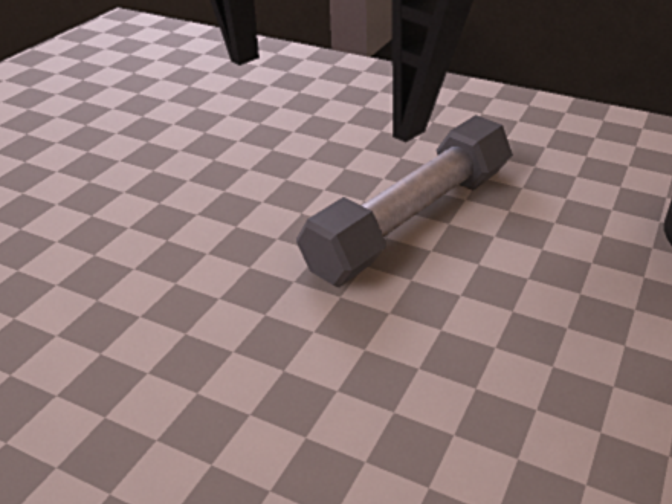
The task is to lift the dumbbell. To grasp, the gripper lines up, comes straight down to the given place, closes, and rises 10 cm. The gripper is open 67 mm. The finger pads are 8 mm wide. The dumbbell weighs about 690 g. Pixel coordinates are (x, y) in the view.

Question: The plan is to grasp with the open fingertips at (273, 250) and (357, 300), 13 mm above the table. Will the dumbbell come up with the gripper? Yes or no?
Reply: No
